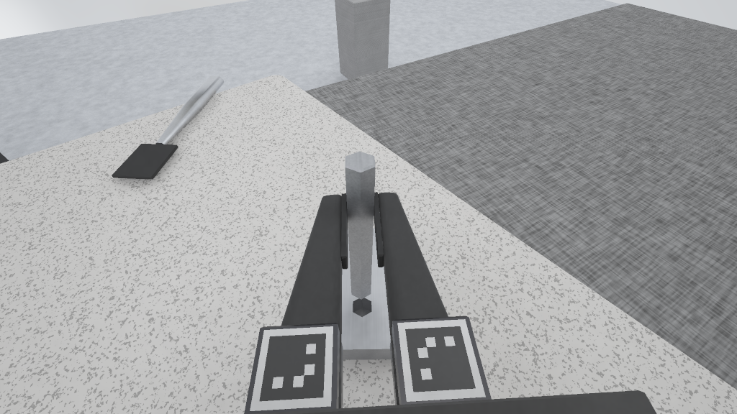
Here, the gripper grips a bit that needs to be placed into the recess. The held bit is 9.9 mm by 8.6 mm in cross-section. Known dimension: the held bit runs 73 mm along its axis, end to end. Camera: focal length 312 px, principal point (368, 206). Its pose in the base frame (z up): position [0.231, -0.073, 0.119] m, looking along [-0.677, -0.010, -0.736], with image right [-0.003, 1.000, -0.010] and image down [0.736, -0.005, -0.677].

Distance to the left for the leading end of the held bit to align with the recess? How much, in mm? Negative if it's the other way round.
-0.1
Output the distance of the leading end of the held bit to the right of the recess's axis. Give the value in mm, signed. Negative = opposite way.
-0.1
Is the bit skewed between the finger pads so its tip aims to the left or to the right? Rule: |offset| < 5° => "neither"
neither
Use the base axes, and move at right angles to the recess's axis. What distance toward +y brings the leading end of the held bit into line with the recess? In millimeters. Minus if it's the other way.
0.3
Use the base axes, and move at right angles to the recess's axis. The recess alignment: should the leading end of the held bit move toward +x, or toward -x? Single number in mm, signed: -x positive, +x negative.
-2.2
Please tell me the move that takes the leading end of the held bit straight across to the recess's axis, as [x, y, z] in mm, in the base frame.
[2.2, 0.3, 0.0]
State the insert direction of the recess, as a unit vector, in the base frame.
[0.00, 0.00, -1.00]
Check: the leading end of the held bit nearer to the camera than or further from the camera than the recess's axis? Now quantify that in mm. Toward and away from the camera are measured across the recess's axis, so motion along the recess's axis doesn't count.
further, 2.2 mm
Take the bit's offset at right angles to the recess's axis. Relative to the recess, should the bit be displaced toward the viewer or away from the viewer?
Toward the viewer
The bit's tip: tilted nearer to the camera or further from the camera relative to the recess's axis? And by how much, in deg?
nearer, 1.9°
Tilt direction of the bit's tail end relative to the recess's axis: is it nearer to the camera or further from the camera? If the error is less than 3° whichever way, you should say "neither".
neither
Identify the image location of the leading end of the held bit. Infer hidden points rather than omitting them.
(361, 290)
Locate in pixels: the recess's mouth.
(362, 306)
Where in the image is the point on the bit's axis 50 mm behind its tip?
(360, 214)
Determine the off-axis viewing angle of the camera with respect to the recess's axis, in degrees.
25.0°
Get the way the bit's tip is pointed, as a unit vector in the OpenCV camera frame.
[-0.01, 0.70, 0.71]
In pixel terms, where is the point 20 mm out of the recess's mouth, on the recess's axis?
(360, 286)
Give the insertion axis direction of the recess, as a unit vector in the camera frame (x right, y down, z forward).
[0.01, 0.68, 0.74]
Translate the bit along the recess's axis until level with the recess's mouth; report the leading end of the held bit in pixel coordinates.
(361, 302)
